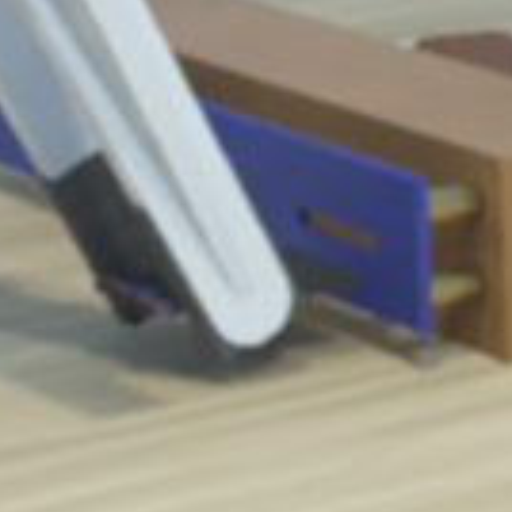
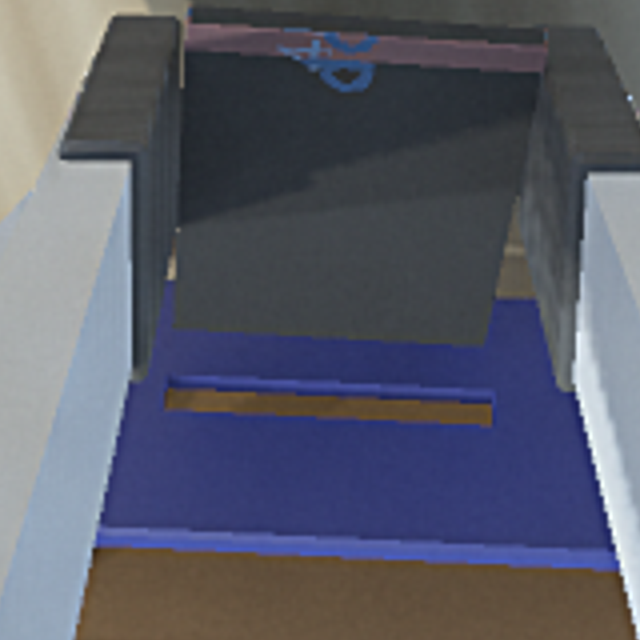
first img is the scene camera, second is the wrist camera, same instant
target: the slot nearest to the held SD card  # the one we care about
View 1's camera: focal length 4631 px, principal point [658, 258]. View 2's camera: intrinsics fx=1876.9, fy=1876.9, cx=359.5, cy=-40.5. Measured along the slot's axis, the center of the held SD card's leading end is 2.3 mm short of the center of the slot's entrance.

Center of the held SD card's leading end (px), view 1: [325, 266]
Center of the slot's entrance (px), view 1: [336, 231]
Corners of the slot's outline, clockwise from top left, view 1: [298, 206], [376, 235], [376, 256], [299, 227]
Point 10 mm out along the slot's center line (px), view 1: [276, 240]
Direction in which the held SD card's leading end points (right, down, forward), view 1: [0.88, -0.14, 0.46]
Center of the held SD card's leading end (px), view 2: [329, 328]
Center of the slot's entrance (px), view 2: [329, 399]
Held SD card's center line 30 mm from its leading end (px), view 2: [365, 48]
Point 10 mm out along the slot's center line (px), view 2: [335, 318]
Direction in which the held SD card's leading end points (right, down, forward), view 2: [-0.09, 0.75, 0.65]
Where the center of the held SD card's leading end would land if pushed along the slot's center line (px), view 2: [328, 346]
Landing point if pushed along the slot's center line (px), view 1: [339, 264]
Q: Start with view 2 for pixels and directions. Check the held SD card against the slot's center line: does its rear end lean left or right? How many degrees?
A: Right, 2 degrees
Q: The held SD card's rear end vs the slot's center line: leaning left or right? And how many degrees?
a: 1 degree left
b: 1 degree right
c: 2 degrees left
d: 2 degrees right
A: d
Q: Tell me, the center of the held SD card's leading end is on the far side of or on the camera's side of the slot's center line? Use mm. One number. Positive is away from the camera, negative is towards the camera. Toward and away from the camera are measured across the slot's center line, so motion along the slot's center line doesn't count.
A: 5.0
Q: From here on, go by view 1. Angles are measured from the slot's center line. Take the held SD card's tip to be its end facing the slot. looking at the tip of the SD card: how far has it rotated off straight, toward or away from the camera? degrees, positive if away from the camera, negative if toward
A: -2°
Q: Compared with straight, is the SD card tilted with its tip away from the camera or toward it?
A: It's tilted with its tip toward the camera.
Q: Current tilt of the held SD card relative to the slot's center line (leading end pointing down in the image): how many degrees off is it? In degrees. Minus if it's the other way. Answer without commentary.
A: 0
